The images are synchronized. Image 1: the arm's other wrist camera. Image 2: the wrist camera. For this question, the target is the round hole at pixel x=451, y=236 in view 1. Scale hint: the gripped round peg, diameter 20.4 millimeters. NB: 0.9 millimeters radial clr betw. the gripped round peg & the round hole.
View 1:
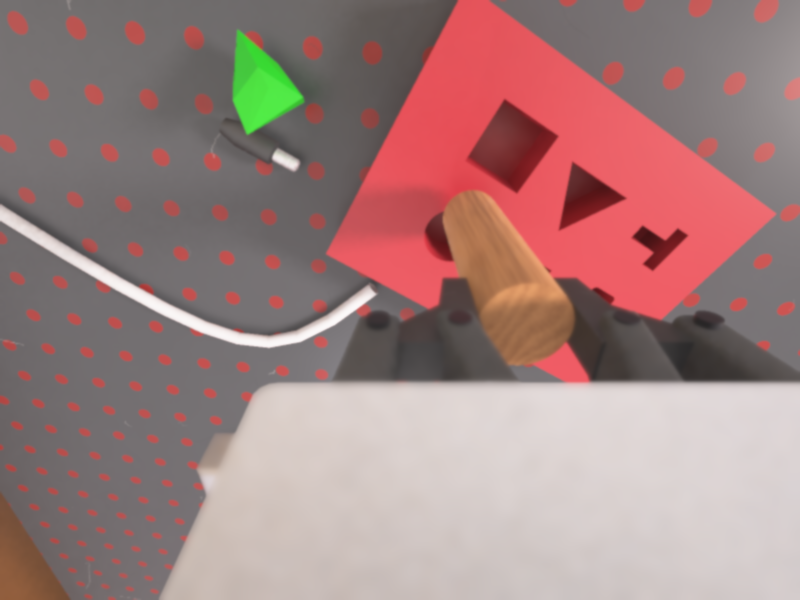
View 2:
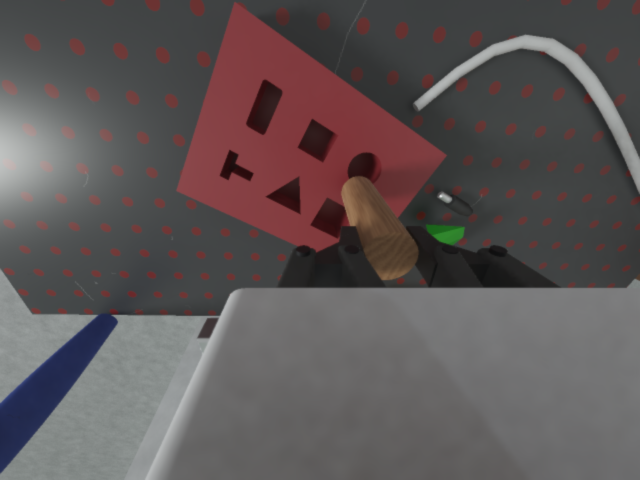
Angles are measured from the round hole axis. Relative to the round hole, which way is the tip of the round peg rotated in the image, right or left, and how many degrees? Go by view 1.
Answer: Left, 3 degrees
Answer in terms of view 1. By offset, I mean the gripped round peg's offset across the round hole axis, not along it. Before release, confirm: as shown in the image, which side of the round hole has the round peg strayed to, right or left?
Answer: Right
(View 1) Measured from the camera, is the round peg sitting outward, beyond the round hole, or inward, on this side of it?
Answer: Inward
